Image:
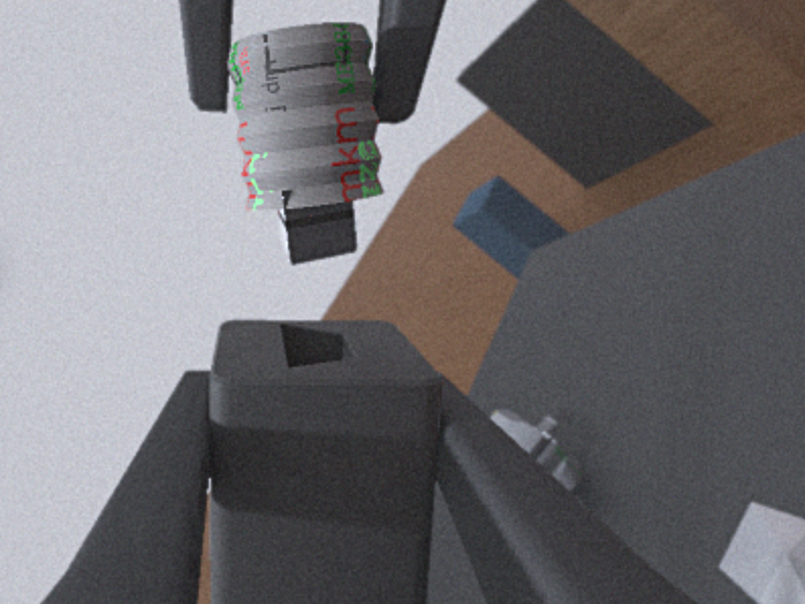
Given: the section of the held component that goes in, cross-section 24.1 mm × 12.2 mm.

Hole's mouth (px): [316, 343]
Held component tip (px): [317, 249]
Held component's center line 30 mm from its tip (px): [301, 84]
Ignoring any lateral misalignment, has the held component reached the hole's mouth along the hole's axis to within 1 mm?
No
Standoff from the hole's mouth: 17.5 mm
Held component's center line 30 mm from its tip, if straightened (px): [322, 82]
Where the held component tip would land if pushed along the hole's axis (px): [315, 339]
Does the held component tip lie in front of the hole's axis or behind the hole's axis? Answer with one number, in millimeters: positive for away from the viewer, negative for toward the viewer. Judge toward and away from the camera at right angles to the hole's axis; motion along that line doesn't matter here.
2.1
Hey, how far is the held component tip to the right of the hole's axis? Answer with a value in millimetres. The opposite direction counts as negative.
-0.3
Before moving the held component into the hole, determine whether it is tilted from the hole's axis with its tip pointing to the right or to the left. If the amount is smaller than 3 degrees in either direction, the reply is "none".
Right
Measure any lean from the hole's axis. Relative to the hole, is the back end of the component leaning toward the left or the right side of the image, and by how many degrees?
Toward the left side, 7 degrees
